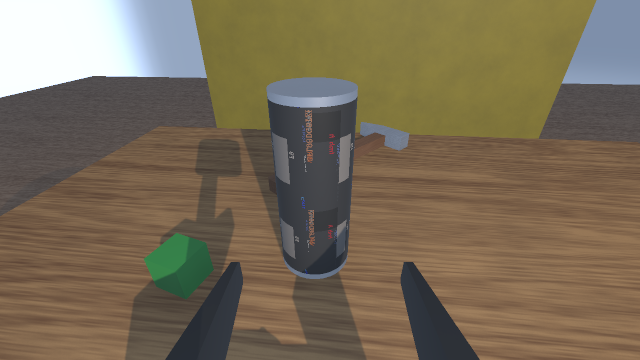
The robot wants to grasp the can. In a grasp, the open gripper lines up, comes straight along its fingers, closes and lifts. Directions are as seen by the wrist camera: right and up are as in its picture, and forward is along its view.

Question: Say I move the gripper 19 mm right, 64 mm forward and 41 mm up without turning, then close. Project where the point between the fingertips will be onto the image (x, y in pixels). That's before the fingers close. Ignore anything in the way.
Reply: (348, 182)

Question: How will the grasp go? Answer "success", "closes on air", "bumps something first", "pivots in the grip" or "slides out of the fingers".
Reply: bumps something first

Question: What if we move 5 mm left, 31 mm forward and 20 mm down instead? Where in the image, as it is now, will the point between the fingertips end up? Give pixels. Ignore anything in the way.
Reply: (313, 288)

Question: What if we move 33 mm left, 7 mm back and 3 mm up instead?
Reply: (246, 267)

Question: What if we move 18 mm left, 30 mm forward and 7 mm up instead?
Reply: (289, 240)

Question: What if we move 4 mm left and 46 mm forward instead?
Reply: (314, 247)
